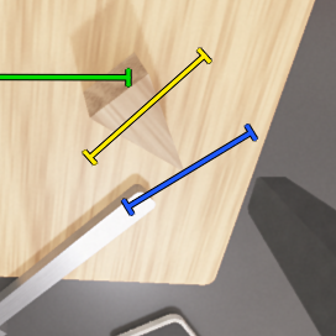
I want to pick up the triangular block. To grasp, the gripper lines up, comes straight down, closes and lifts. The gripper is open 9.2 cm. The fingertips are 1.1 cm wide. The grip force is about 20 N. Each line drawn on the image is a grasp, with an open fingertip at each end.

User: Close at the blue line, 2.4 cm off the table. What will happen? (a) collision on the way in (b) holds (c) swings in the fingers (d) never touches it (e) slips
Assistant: d
